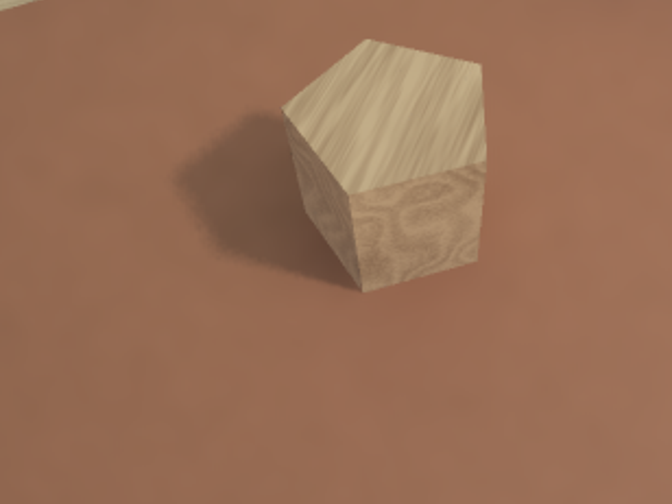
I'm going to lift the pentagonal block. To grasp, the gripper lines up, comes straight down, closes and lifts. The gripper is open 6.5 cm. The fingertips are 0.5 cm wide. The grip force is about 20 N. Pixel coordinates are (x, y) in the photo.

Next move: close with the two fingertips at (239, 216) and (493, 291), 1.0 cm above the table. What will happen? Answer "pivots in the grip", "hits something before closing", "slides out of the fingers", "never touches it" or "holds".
slides out of the fingers
